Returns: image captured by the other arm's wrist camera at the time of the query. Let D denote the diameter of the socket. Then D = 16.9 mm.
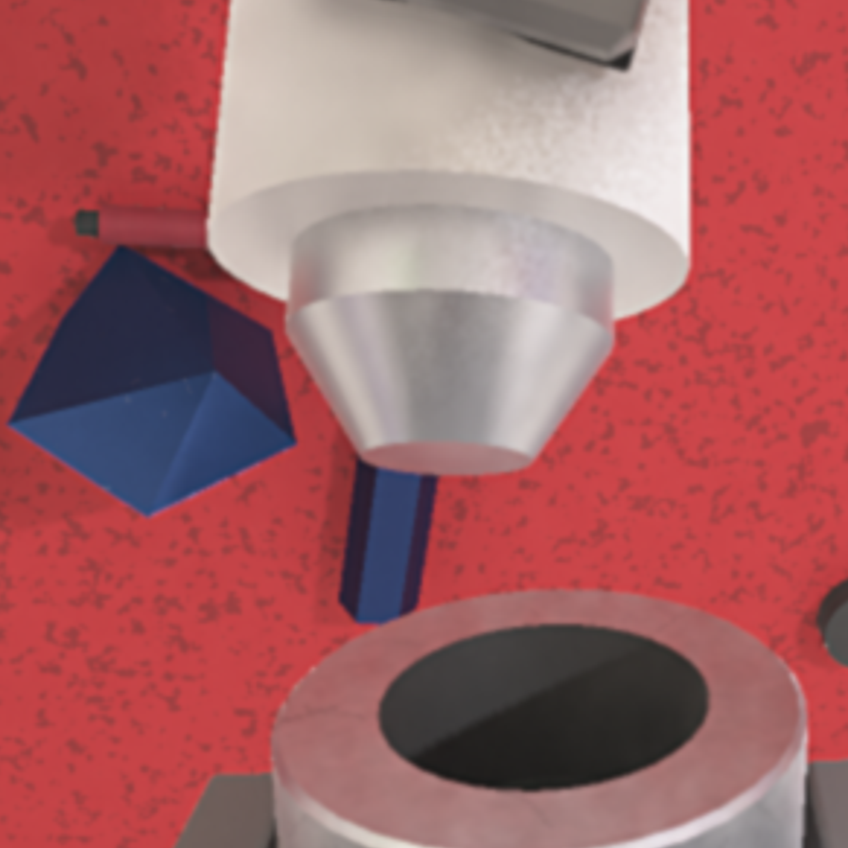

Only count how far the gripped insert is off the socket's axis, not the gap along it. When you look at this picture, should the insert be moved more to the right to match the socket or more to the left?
right
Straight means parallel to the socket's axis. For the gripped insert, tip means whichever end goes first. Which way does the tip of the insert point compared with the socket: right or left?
Left
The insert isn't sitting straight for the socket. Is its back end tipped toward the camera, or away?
Away
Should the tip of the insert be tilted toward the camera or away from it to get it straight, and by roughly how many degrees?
Away from the camera, 30.8°
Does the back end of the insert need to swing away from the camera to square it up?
No
